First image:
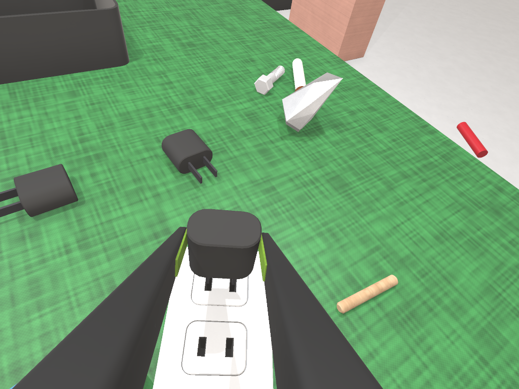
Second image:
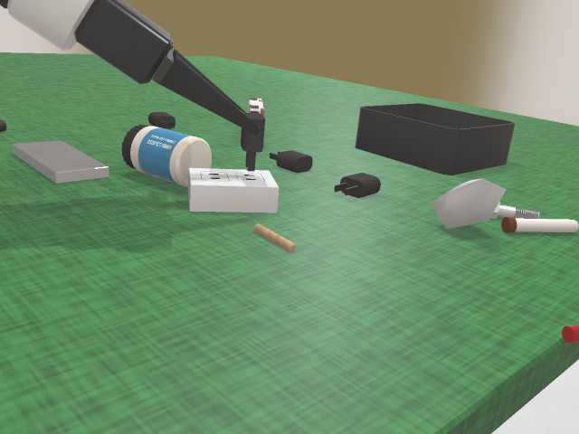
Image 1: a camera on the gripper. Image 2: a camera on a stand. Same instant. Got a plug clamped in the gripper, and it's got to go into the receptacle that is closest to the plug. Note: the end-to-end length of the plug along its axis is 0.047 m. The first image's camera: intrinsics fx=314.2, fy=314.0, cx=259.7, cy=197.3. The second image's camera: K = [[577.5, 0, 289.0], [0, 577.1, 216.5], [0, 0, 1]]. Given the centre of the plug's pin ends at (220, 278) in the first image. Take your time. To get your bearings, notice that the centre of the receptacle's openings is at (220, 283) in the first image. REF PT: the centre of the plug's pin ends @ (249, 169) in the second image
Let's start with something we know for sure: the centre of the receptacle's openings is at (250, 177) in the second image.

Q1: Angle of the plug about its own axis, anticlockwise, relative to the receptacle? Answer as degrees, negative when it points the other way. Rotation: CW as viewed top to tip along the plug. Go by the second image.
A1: 0

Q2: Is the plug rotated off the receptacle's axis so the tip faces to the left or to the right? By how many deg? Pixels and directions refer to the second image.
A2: 0°

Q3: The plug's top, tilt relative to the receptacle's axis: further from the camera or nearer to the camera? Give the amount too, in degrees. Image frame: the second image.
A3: 0°
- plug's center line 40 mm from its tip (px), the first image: (224, 236)
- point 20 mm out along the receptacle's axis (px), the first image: (222, 266)
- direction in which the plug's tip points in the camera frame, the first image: [-0.13, 0.63, 0.76]
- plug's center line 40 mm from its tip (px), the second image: (253, 123)
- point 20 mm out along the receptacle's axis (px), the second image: (251, 154)
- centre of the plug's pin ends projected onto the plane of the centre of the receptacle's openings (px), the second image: (249, 177)
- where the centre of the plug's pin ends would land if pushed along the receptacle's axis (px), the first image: (220, 284)
